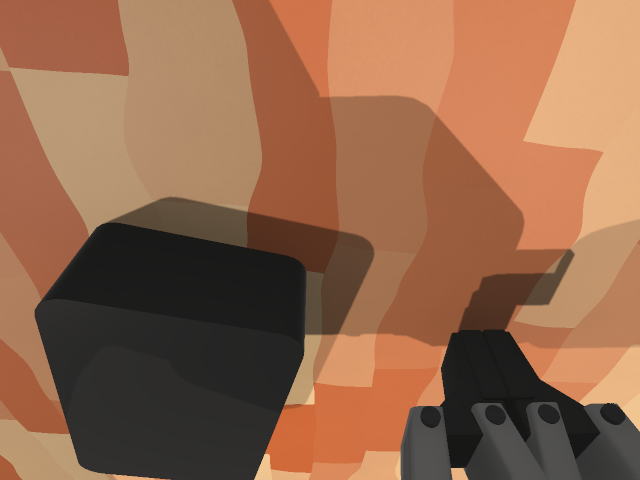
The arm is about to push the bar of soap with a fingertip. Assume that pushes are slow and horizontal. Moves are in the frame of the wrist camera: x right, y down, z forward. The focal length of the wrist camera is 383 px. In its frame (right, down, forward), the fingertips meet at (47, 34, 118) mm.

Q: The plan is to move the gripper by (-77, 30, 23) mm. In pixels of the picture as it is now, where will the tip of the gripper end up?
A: (238, 414)

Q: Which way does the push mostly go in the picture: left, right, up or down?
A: left

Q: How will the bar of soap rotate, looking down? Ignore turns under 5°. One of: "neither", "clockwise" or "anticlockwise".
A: clockwise
